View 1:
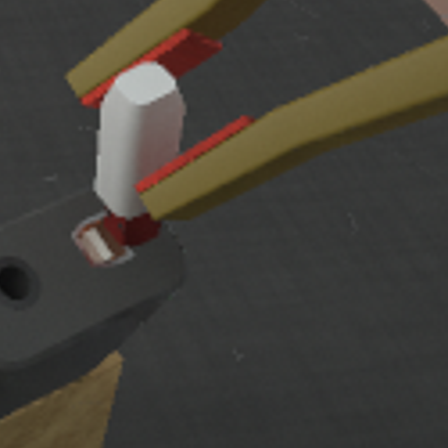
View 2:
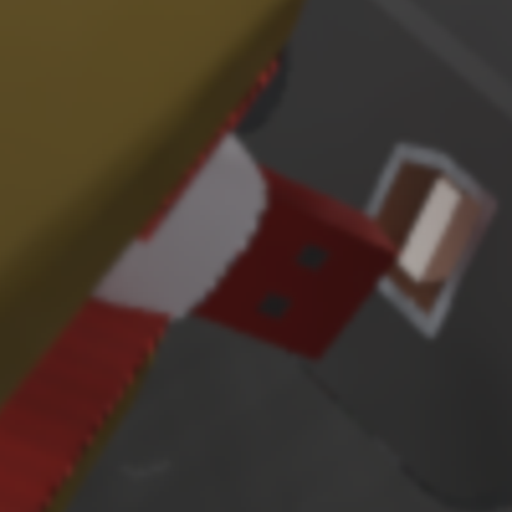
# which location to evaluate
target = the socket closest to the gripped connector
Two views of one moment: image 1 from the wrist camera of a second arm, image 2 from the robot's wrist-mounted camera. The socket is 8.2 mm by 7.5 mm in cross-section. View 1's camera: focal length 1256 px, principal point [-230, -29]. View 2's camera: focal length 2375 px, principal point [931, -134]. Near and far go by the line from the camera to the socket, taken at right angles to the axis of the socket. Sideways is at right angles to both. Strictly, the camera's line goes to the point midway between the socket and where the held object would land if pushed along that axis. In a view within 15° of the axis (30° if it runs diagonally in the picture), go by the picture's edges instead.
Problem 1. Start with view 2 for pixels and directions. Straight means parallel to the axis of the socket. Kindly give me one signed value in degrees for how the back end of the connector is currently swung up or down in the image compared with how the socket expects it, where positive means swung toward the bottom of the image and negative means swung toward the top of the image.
-20°

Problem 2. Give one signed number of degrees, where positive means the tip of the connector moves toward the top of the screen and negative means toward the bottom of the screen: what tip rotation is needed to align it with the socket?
20

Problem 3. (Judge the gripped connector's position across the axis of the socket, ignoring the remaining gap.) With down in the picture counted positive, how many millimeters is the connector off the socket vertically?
2.6 mm
